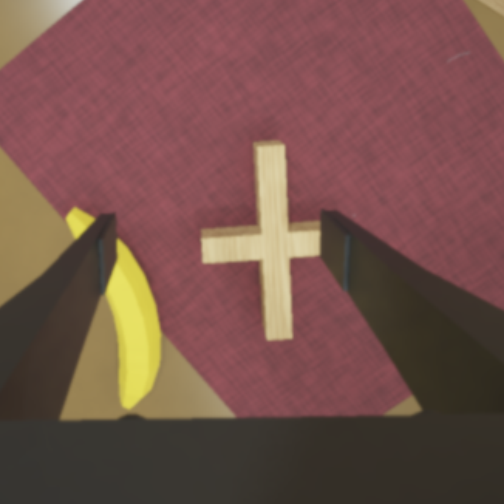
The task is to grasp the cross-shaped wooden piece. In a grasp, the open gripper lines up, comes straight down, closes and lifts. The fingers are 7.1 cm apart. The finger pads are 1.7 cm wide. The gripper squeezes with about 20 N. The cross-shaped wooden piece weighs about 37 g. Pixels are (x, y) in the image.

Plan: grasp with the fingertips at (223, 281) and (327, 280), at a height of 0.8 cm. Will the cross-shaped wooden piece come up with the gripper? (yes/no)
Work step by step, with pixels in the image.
Way in: clear.
The fingers overlap it by 1.0 cm from their tips.
Width at the pads: 1.7 cm
Once gripped, the pads press on it head-on.
Weight: about 37 g
Center of mass: (272, 240), 2.9 cm horizontally from the middle of where it's gripped
The pads can hold that.
Answer: yes
